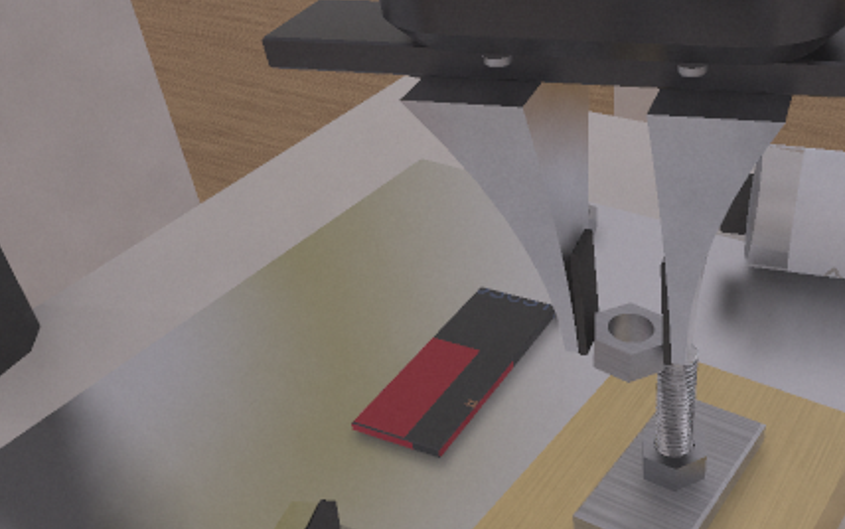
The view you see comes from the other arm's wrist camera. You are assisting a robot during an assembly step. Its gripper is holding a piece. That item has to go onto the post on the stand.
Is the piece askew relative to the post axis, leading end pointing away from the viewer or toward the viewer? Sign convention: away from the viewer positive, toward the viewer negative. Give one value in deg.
+1
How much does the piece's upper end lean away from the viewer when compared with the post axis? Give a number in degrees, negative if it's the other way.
-1
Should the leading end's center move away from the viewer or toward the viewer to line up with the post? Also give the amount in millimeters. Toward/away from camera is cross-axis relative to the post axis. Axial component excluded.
away, 6.6 mm
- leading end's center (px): [628, 356]
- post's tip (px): [677, 351]
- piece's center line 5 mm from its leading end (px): [629, 339]
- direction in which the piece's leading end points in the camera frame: [-0.08, 0.74, 0.66]
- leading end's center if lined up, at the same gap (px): [678, 339]
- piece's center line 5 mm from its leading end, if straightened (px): [628, 339]
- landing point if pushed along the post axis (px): [628, 368]
